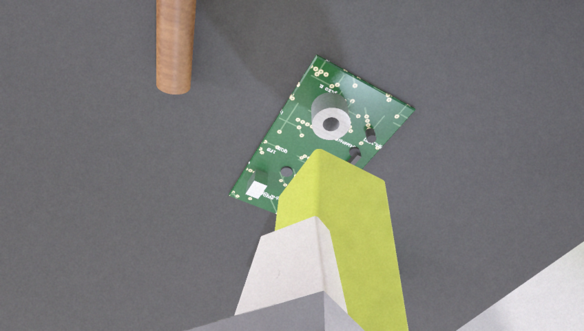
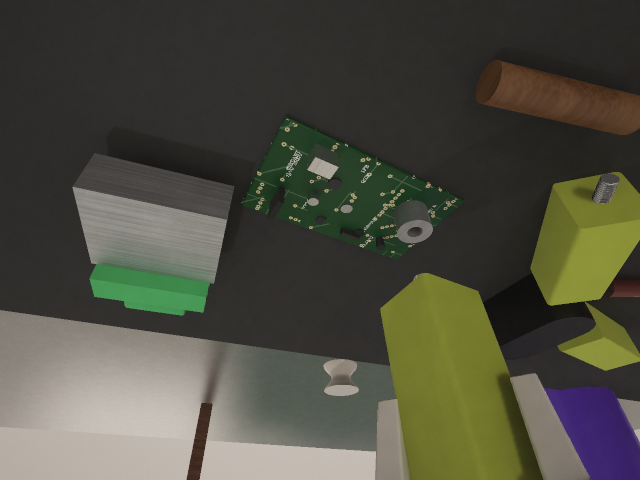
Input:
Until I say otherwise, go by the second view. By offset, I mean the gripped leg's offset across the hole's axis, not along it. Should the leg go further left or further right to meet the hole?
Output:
right

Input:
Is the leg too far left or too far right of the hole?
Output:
left

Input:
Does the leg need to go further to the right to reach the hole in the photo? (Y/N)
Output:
Y

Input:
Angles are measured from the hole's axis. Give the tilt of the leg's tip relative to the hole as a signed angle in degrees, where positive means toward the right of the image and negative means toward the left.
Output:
-1.9°

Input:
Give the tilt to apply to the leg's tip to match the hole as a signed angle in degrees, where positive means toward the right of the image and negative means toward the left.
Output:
+1.9°

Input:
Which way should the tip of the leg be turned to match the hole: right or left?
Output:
Right

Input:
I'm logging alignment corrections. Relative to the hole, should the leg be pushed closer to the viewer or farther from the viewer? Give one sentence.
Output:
It should be pushed farther from the viewer.

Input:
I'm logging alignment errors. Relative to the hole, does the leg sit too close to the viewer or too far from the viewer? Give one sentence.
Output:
It sits too close to the viewer.

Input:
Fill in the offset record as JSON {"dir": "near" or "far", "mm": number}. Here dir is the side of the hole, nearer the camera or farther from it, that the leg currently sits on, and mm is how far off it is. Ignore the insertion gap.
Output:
{"dir": "near", "mm": 2.3}

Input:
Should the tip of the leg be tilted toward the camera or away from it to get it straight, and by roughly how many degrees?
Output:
Toward the camera, 2.6°

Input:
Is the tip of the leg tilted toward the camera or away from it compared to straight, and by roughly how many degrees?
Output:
Away from the camera, 2.6°

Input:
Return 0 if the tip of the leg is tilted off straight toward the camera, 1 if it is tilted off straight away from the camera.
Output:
1
